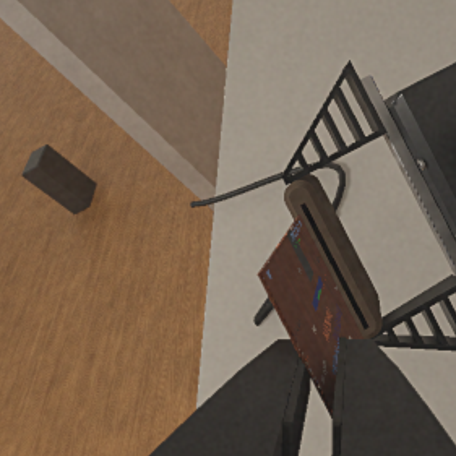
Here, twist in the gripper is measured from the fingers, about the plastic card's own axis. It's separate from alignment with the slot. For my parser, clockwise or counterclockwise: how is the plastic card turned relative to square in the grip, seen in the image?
counterclockwise

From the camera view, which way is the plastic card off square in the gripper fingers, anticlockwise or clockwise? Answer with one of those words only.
anticlockwise
